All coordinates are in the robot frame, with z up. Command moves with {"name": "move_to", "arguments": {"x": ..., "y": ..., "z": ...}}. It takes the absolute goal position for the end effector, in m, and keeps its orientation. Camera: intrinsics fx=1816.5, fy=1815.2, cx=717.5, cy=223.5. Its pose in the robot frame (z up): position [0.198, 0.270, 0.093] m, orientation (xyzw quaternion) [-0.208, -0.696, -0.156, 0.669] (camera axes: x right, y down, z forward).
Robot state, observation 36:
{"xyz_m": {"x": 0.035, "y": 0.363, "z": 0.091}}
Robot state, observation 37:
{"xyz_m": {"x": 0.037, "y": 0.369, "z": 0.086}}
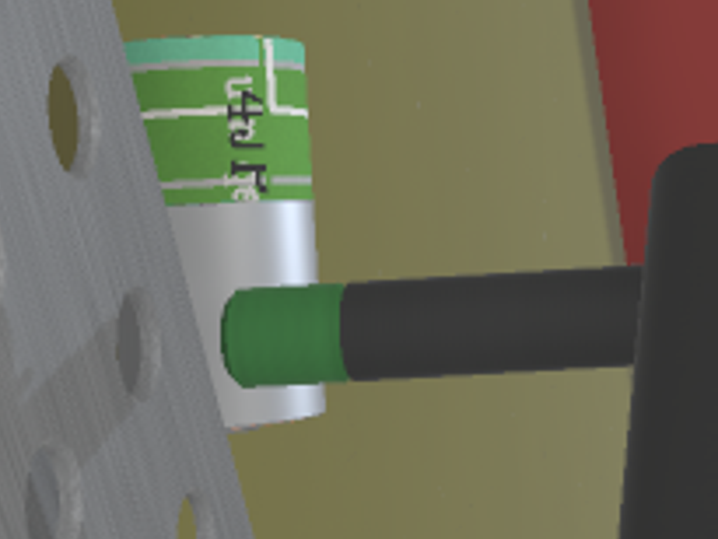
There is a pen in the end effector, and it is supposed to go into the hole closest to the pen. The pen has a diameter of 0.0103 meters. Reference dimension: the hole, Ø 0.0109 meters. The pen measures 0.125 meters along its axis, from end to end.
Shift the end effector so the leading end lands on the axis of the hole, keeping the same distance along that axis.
{"name": "move_to", "arguments": {"x": 0.037, "y": 0.369, "z": 0.086}}
